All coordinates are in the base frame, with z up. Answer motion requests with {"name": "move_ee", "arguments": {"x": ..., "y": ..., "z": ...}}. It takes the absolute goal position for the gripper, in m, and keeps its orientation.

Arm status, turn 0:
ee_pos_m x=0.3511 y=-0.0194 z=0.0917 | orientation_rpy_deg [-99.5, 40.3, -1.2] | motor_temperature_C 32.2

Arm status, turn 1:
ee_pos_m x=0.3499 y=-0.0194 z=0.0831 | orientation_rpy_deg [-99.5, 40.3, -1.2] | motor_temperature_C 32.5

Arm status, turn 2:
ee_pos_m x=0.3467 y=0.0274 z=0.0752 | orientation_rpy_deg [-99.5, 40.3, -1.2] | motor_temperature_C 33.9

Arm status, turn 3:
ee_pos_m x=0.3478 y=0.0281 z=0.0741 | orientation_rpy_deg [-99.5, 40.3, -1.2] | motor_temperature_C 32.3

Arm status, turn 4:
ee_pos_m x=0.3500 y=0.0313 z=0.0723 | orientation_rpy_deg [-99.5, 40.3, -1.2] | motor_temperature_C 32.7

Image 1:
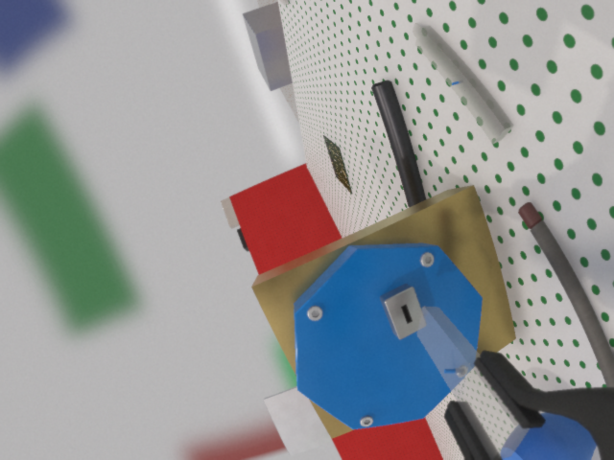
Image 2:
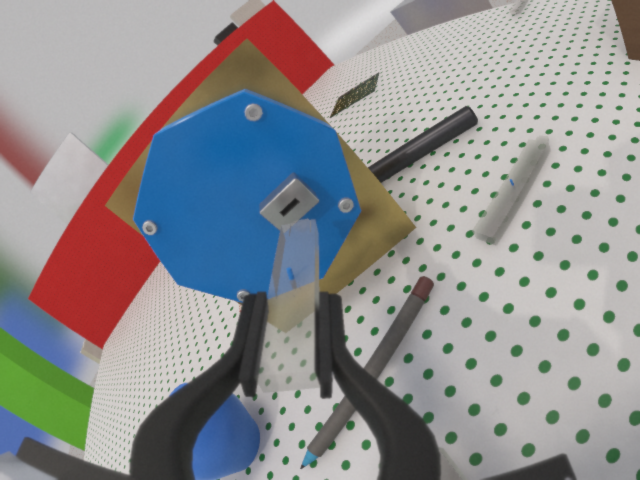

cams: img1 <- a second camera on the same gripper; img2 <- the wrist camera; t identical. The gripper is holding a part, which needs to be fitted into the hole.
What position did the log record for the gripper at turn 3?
x=0.3478 y=0.0281 z=0.0741
